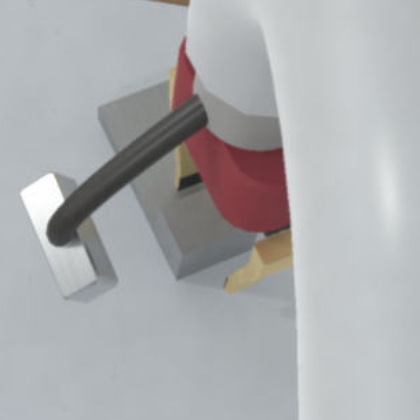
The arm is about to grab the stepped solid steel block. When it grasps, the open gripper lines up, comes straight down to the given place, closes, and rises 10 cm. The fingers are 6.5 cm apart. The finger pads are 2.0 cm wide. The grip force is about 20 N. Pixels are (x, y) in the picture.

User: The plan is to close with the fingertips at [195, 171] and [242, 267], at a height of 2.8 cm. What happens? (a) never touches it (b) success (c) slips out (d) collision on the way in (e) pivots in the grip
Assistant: b
